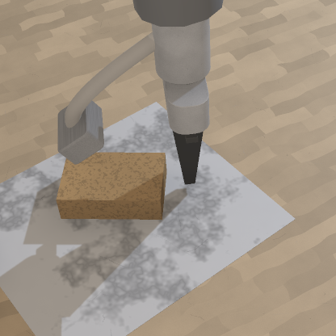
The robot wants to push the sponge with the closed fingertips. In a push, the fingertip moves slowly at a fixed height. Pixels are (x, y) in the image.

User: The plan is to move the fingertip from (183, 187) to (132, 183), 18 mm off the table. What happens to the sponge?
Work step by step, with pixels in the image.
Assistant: In the image, it goes mostly left.
The center of mass is at (113, 185).
The push's line passes through the center of mass.
Pushing left, through the center of mass, slides it with almost no turn.
Answer: It slides along with almost no turn.
